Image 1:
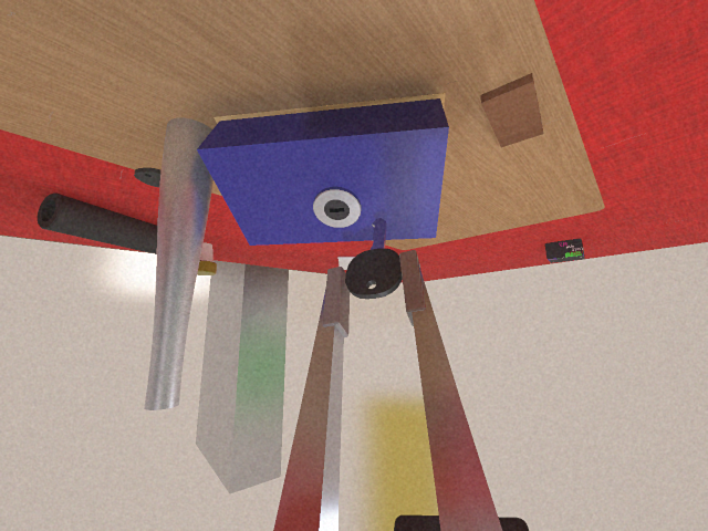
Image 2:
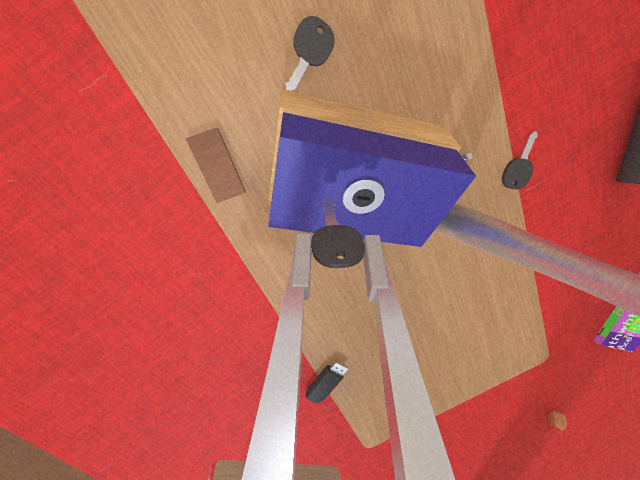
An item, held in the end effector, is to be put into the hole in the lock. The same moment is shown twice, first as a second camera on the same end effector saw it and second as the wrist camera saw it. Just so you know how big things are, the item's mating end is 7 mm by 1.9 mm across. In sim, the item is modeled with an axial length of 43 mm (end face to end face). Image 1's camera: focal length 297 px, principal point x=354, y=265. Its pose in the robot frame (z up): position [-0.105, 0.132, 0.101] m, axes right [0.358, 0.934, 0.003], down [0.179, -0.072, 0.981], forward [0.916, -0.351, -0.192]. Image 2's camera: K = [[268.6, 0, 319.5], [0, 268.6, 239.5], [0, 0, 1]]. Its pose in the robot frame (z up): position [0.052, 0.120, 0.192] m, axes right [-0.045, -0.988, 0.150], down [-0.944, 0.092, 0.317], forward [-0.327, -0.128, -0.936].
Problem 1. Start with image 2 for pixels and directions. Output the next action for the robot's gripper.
Swing the item's back end 4.0° to the left, pivoting on its leading end. Turn it 12.3° clockwise, as seen from its back end. Move the item 19.1 mm to the right and 9.5 mm away from the viewer. Then push it straight in.
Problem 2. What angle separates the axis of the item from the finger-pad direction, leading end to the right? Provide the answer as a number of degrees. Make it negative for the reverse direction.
-7.3
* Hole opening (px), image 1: x=336, y=210
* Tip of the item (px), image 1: x=379, y=219
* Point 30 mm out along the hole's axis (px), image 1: x=329, y=254
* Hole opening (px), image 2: x=363, y=198
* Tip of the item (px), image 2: x=328, y=201
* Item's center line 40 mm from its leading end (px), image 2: x=340, y=259
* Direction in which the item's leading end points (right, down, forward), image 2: [-0.11, -0.73, 0.68]
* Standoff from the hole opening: 8.2 mm
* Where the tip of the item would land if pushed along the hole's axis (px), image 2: x=327, y=191
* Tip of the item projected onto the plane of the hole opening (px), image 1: x=379, y=208
